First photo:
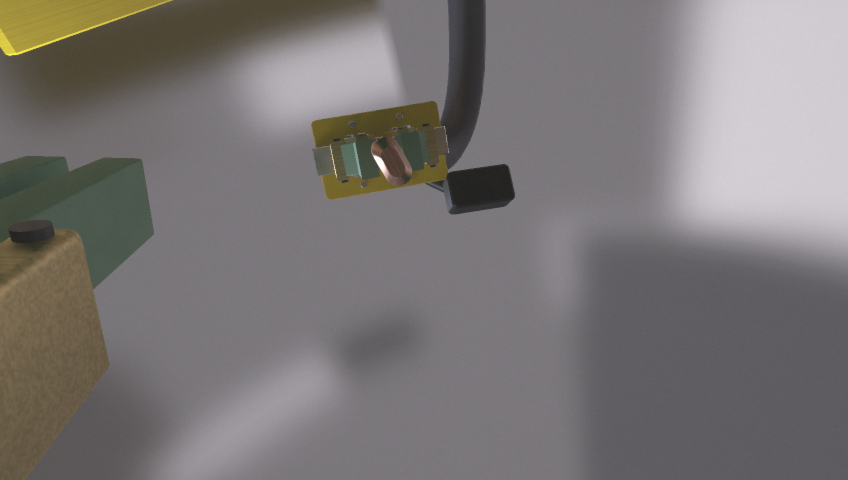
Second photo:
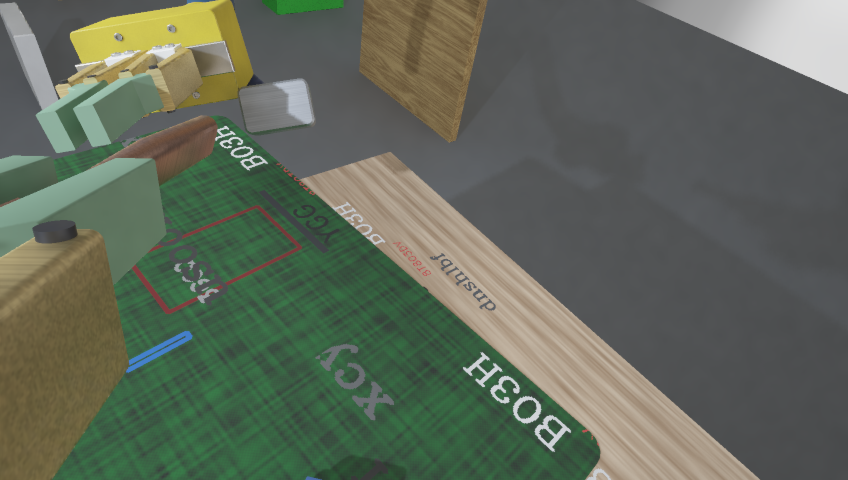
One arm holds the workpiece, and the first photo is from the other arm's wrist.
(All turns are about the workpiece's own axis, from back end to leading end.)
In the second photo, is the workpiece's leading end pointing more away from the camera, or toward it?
Away
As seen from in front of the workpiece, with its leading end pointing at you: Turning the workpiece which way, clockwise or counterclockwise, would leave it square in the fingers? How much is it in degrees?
19° clockwise
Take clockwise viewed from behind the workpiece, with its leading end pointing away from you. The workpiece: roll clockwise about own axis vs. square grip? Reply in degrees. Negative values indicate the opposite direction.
19
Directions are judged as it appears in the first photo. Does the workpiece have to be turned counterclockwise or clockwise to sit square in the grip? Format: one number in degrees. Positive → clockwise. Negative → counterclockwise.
19
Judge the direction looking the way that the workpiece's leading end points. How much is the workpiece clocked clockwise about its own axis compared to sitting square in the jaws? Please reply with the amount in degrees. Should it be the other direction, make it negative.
19
